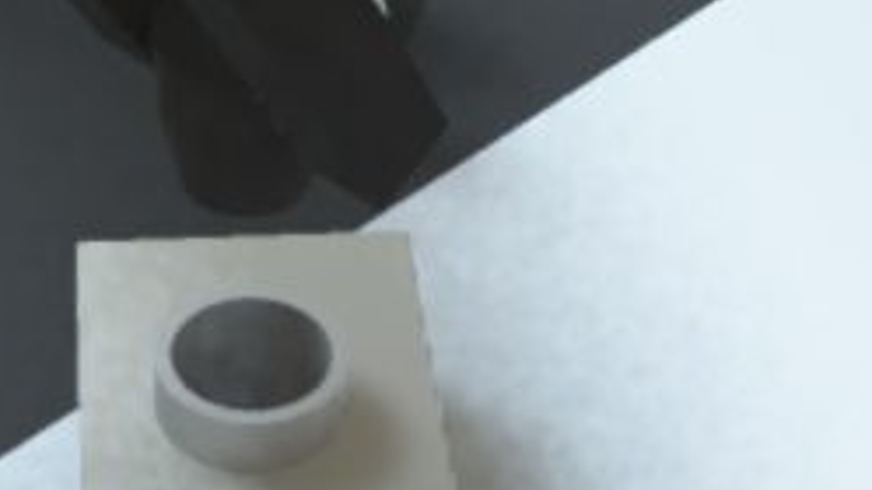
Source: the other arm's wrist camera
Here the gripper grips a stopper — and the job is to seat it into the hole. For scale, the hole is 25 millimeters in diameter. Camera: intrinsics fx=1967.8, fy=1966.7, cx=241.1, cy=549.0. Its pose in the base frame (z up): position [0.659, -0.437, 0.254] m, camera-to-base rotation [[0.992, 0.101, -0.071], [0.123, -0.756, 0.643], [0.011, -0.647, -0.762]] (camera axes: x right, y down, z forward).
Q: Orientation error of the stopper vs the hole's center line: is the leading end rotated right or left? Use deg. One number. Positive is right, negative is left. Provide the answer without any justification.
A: -1

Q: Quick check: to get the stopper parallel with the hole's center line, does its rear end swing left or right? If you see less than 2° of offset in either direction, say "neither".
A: neither

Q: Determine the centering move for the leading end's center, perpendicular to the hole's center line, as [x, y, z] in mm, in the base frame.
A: [1.3, 0.0, 0.0]

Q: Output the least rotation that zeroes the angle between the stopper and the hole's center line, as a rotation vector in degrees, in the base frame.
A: [-1, -1, 0]

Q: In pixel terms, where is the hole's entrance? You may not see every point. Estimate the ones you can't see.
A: [251, 353]

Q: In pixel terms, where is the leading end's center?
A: [245, 171]

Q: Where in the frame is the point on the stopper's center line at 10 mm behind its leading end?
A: [247, 113]

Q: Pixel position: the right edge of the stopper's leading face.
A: [314, 173]

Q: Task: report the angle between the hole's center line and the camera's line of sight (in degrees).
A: 46°

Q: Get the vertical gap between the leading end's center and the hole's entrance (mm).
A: 35.0 mm

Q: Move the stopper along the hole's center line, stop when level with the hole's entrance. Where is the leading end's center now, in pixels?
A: [242, 352]
